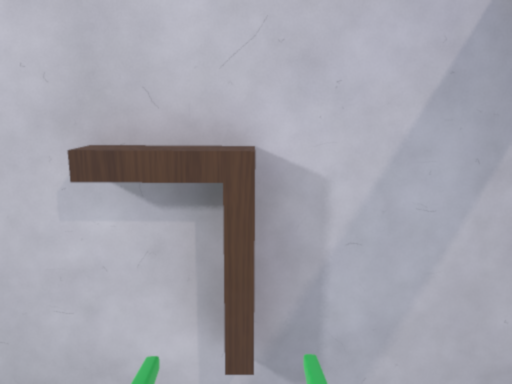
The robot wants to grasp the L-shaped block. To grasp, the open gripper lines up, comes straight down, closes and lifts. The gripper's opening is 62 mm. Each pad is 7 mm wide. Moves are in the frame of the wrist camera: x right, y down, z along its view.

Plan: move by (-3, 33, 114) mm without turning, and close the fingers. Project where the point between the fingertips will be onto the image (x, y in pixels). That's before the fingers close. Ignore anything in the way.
(237, 338)

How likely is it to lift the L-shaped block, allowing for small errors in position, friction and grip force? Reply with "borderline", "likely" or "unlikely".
likely

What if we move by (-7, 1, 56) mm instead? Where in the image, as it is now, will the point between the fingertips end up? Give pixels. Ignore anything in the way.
(225, 320)

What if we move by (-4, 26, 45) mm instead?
(229, 374)

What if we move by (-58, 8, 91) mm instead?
(153, 315)
